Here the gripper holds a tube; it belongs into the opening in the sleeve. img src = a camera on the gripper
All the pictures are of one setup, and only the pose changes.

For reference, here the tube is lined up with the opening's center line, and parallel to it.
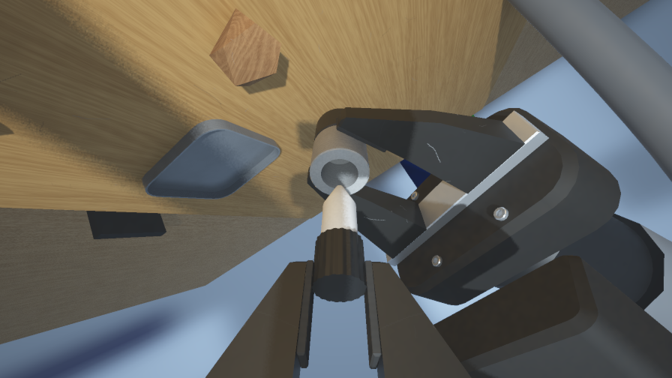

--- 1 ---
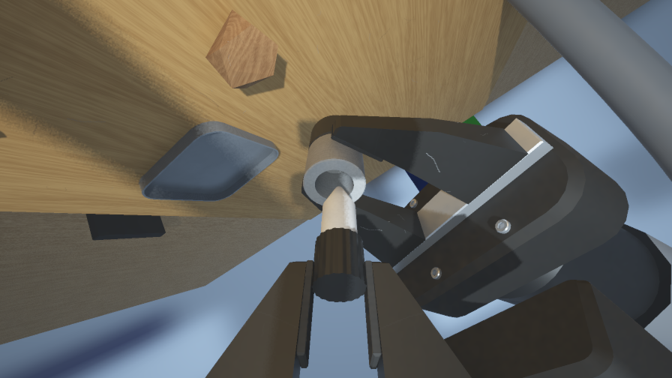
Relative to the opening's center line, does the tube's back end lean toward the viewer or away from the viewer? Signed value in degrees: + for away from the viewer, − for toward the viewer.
-1.1
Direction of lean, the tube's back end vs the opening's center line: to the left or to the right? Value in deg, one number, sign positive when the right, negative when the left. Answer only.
0.3
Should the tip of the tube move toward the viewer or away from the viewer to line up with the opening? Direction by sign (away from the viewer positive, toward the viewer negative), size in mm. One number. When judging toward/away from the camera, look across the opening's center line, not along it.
-0.1
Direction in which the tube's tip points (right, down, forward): [0.01, -0.63, 0.77]
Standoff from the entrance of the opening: 1.7 mm

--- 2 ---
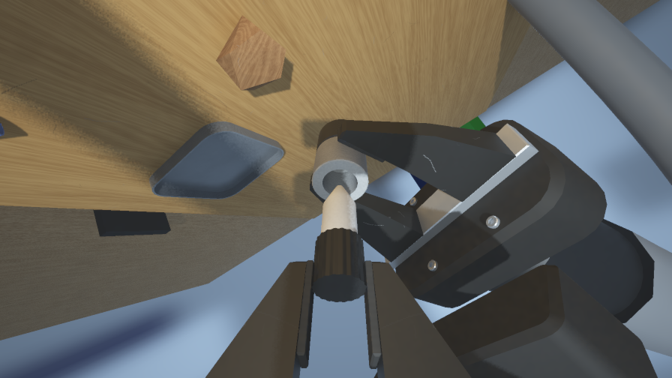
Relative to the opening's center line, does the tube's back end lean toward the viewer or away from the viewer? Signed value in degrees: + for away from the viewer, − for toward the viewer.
-0.1
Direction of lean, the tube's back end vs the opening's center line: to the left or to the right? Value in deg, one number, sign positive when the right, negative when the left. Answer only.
0.9
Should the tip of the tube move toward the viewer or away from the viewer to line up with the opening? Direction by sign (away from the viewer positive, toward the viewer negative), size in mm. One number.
6.1
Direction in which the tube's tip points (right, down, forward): [0.01, -0.65, 0.76]
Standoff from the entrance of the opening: 9.9 mm

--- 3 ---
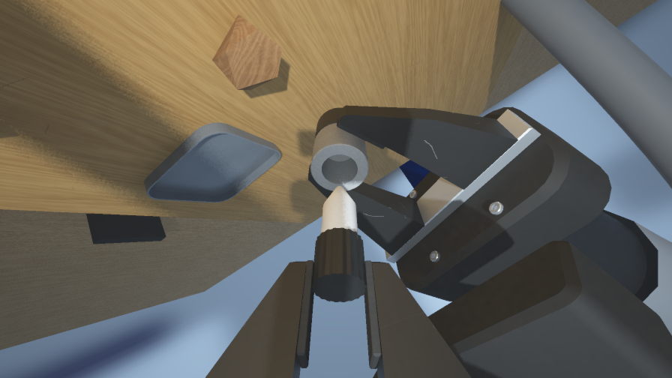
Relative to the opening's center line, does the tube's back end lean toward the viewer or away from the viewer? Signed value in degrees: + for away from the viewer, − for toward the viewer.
0.4
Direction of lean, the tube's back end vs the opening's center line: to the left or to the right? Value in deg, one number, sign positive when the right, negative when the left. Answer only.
-0.1
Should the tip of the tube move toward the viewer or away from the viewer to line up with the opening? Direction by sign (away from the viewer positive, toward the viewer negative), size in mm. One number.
0.0
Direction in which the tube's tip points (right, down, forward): [0.01, -0.64, 0.77]
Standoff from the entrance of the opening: 11.1 mm

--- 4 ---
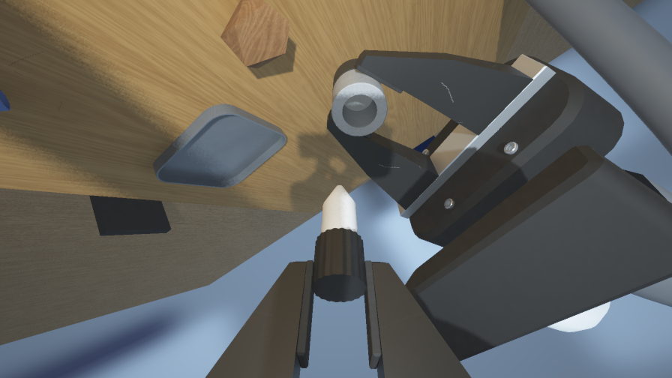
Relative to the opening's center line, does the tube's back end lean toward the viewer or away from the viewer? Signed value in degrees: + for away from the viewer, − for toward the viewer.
0.0
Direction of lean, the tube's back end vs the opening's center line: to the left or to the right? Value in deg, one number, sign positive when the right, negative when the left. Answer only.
0.0
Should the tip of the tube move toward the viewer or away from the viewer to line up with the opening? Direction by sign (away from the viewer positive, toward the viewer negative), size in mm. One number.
-13.6
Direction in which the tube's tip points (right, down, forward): [0.01, -0.65, 0.76]
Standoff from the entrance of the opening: 28.7 mm

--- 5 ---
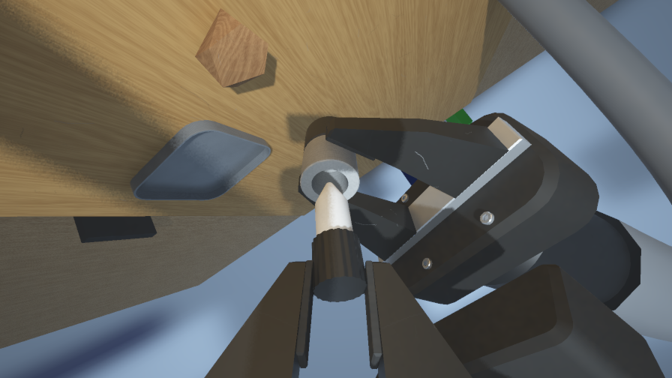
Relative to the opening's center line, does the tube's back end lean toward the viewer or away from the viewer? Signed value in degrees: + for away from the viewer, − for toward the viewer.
1.7
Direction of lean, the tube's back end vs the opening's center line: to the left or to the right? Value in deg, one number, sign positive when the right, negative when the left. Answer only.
3.7
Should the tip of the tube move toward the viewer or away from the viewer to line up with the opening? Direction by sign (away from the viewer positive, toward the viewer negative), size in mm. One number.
5.0
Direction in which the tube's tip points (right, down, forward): [-0.09, -0.68, 0.72]
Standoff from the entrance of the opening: 6.2 mm
